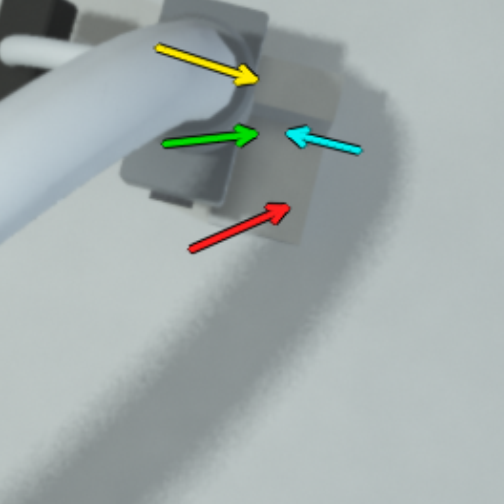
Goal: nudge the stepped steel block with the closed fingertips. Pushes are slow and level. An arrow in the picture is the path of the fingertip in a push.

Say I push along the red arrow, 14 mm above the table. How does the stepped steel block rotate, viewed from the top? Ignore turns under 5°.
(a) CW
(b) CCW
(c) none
b
